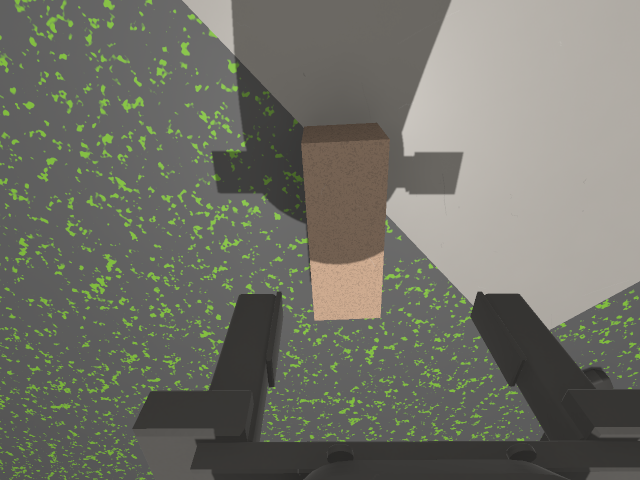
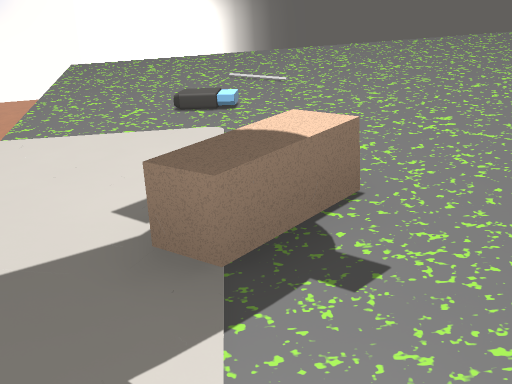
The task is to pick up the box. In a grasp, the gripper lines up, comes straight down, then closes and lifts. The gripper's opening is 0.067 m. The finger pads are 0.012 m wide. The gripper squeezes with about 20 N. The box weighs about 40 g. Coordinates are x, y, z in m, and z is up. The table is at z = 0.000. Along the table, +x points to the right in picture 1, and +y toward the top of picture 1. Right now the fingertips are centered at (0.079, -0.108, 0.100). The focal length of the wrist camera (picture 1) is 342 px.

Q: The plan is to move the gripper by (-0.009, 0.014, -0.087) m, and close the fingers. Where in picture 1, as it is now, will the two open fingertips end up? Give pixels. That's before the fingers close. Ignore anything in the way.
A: (279, 180) and (400, 181)

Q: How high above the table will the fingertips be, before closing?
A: 0.013 m

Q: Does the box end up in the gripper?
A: Yes

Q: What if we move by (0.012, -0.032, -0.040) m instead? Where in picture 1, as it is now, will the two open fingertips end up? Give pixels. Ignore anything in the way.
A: (316, 300) and (450, 300)

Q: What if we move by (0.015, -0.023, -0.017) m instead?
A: (323, 318) and (479, 318)

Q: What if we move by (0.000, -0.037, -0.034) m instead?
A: (292, 317) and (428, 316)

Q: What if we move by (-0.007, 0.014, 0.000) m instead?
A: (258, 272) and (460, 272)

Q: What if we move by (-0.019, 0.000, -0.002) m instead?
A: (228, 300) and (416, 300)

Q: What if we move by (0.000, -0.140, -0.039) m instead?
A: (299, 432) and (402, 432)

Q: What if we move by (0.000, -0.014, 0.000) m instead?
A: (284, 334) and (464, 333)

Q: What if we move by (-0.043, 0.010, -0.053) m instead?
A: (198, 212) and (341, 212)
